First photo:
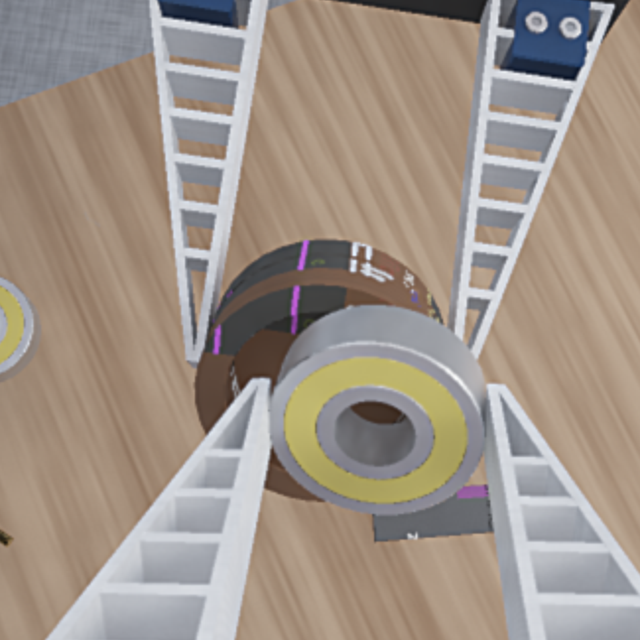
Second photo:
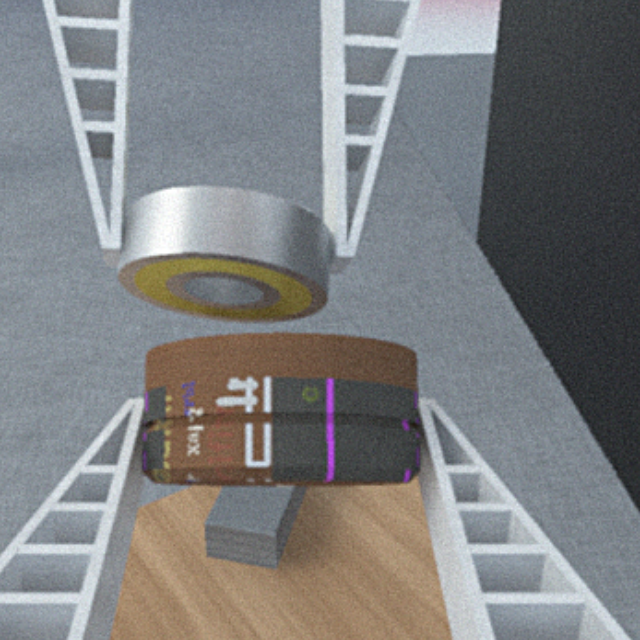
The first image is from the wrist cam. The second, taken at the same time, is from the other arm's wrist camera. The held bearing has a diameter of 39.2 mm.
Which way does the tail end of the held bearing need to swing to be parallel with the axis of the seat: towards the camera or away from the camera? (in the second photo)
Towards
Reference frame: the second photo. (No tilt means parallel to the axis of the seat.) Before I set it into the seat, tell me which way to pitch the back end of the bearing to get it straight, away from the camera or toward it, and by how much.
Toward the camera by 5°
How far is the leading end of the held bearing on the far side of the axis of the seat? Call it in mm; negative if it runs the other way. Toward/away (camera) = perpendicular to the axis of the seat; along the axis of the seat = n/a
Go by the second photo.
-10.0
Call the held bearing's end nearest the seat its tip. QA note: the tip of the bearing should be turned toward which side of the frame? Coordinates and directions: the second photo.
Right
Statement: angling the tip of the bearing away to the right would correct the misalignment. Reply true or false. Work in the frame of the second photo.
true
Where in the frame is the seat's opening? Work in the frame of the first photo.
(323, 400)
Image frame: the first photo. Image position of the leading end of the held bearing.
(382, 393)
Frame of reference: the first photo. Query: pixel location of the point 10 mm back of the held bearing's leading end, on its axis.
(376, 426)
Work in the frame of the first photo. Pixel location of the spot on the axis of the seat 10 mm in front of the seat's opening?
(319, 428)
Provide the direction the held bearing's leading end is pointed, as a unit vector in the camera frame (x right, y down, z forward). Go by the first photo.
[0.11, -0.52, 0.85]
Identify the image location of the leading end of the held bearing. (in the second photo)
(223, 291)
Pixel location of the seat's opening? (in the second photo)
(281, 358)
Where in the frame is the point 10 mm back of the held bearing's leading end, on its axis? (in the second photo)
(229, 241)
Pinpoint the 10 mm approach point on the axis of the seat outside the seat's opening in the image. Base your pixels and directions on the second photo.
(281, 308)
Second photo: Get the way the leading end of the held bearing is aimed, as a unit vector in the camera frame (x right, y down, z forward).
[-0.09, 0.95, -0.29]
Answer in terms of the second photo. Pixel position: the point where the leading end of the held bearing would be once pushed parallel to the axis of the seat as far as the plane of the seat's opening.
(222, 349)
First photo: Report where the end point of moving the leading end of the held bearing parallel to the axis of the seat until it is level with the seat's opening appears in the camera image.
(383, 363)
